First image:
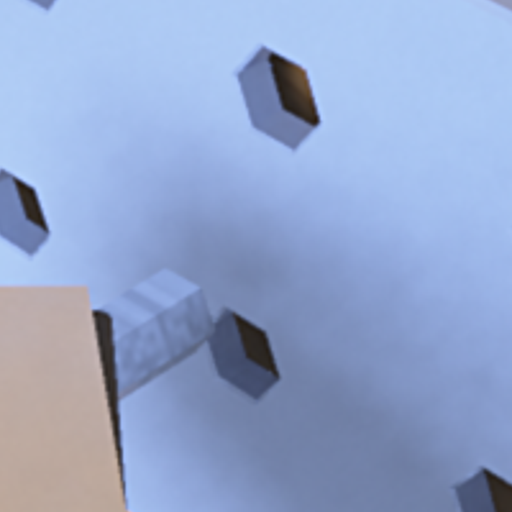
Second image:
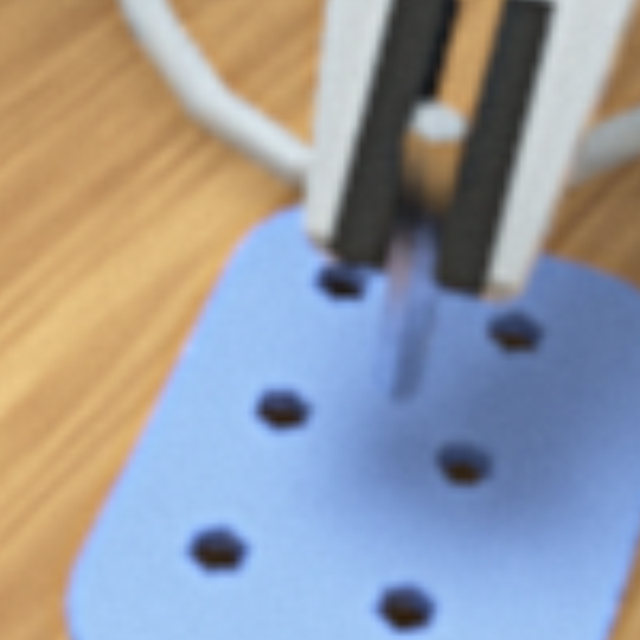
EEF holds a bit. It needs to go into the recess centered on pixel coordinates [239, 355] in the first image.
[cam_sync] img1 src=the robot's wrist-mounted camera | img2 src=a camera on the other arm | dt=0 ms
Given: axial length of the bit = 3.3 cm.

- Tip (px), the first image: (184, 308)
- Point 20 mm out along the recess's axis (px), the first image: (0, 511)
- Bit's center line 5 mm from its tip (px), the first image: (122, 346)
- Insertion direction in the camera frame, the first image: [0.72, -0.46, 0.52]
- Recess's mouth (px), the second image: (463, 463)
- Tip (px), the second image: (396, 384)
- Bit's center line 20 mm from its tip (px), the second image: (421, 228)
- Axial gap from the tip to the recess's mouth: 6.9 mm
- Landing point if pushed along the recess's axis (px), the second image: (388, 433)
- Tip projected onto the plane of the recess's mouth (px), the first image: (265, 257)

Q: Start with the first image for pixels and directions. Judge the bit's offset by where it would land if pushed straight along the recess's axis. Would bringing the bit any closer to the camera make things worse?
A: Yes

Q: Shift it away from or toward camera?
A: Away

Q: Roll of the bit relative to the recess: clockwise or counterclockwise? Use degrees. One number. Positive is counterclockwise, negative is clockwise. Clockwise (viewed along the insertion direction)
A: 3

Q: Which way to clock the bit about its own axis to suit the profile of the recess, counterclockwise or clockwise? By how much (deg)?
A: 3° clockwise

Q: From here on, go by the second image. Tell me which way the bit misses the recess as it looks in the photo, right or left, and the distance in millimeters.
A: Left, 7.5 millimeters

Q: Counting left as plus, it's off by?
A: 7.5 mm
